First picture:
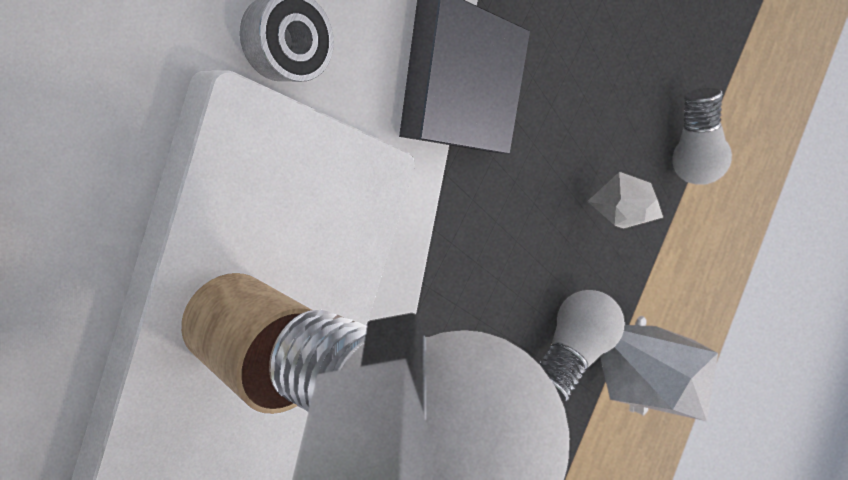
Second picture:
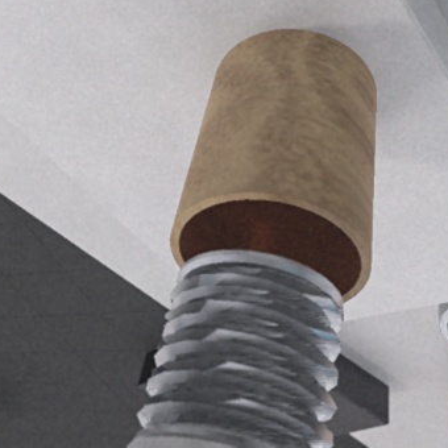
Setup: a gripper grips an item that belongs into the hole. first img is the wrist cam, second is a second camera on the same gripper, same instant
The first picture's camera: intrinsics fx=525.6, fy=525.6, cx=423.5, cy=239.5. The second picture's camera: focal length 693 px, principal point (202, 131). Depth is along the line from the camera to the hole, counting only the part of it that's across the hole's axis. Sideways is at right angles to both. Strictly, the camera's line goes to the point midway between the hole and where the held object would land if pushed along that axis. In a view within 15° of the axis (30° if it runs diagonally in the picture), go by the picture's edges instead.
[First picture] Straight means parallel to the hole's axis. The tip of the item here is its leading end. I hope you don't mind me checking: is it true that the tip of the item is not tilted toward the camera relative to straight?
No

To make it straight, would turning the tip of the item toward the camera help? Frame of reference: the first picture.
No

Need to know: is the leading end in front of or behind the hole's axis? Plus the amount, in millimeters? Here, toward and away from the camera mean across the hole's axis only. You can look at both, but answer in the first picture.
Behind, 1.4 mm

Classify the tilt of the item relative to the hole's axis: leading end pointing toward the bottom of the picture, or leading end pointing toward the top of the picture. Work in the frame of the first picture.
Down

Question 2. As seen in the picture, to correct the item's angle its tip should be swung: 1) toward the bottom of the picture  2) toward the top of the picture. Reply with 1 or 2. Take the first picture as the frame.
2
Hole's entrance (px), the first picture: (289, 361)
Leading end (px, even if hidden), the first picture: (307, 353)
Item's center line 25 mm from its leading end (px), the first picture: (371, 385)
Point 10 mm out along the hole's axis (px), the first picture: (309, 375)
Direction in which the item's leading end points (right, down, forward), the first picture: [-0.75, -0.17, 0.63]
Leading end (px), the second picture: (259, 290)
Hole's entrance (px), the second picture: (267, 259)
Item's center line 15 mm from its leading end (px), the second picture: (241, 389)
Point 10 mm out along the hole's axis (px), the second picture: (258, 318)
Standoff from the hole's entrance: 2.7 mm
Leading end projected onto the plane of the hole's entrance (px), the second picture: (262, 275)
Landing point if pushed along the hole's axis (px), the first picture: (302, 350)
